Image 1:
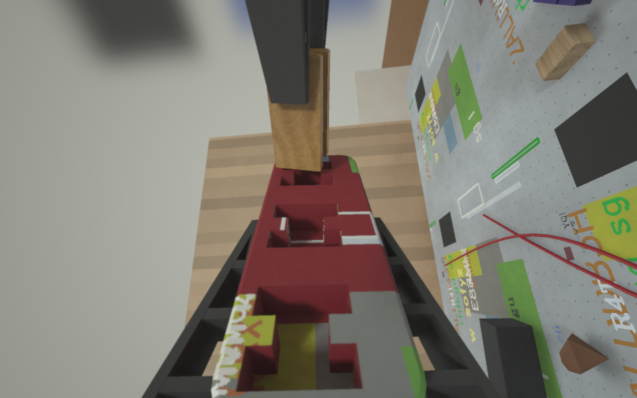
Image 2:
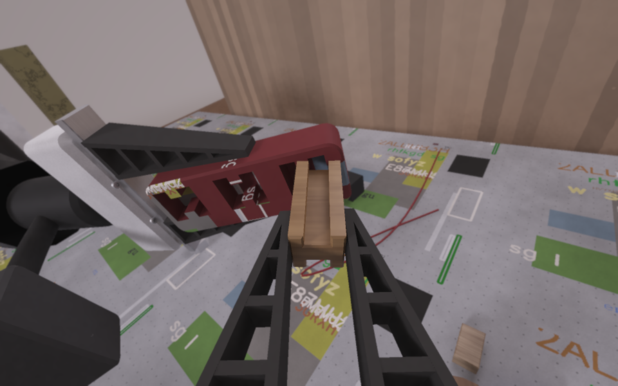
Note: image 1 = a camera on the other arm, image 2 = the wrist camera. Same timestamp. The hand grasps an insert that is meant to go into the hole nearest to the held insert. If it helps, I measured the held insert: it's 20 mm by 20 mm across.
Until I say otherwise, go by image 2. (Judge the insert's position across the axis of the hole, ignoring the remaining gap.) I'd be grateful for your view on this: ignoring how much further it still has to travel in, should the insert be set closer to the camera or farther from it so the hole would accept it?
farther
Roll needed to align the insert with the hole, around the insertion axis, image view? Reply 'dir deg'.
ccw 13
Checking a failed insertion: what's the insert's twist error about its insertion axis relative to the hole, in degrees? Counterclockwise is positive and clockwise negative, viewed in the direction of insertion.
-13°
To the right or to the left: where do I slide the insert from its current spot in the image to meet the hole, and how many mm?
To the left, 6 mm
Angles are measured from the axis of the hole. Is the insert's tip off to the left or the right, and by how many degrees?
The right, 3°
